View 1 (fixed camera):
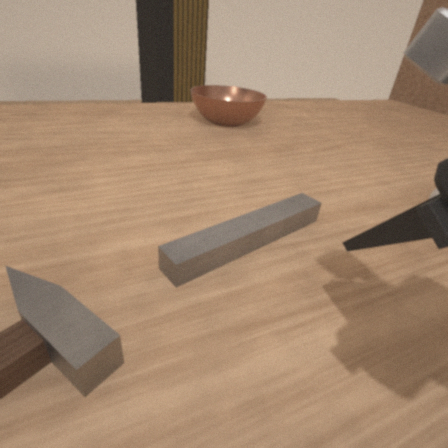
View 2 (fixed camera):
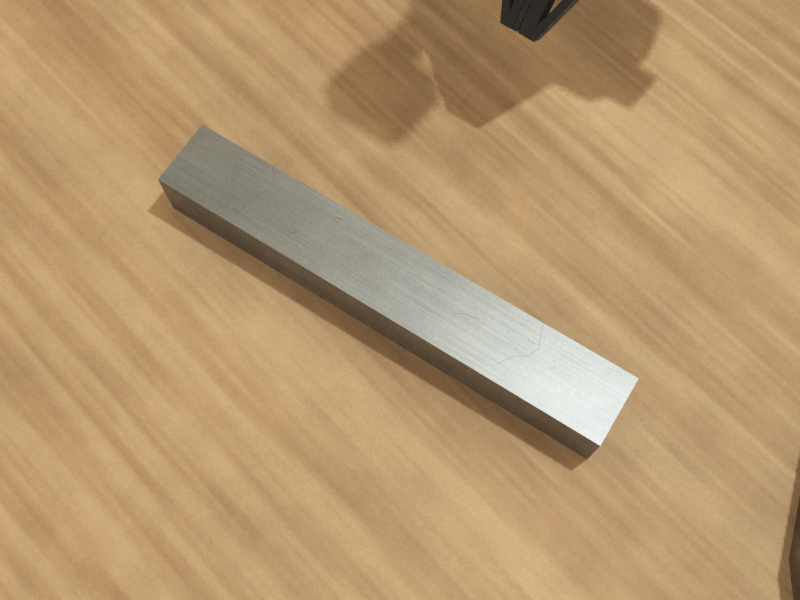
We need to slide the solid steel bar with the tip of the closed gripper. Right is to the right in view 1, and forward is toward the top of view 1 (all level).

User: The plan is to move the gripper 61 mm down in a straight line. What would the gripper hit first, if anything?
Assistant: The table
